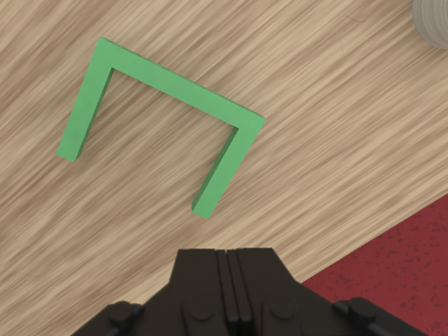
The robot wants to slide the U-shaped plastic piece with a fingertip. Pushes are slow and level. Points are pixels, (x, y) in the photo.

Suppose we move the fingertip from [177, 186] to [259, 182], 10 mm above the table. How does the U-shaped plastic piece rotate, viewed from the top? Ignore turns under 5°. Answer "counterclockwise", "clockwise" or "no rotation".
counterclockwise
